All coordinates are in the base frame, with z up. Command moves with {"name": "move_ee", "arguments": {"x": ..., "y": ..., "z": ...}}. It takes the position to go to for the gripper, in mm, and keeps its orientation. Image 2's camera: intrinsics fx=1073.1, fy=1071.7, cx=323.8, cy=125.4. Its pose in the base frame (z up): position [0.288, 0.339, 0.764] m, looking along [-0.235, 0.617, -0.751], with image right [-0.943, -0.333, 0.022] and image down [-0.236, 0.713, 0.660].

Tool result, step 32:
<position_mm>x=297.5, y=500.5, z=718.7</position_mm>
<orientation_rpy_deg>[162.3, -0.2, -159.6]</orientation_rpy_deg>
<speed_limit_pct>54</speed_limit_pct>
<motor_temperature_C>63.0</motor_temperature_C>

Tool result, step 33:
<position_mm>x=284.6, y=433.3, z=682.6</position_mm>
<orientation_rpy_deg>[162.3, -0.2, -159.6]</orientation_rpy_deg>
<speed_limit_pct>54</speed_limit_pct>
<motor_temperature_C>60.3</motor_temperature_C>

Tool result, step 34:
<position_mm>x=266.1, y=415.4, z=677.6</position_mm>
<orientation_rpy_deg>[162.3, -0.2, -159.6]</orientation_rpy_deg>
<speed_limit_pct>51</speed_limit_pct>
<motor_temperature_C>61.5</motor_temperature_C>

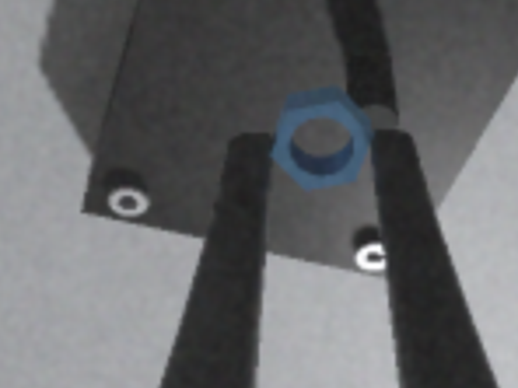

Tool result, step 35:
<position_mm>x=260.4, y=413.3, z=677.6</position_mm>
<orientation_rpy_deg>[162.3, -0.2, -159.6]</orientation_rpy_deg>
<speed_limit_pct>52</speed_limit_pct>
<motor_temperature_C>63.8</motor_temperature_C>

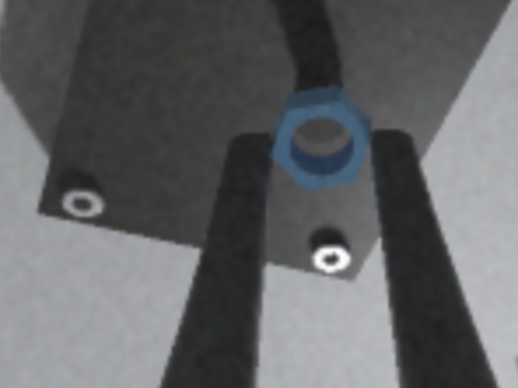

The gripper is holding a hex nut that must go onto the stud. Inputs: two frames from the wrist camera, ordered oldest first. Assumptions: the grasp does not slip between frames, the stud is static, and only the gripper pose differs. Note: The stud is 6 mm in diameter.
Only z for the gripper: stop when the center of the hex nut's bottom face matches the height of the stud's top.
{"name": "move_ee", "arguments": {"x": 260.4, "y": 413.3, "z": 675.1}}

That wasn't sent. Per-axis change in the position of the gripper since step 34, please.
x=-5.7, y=-2.1, z=0.0

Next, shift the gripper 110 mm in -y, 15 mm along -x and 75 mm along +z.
{"name": "move_ee", "arguments": {"x": 245.4, "y": 303.3, "z": 752.6}}

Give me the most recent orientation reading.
[162.3, -0.2, -159.6]
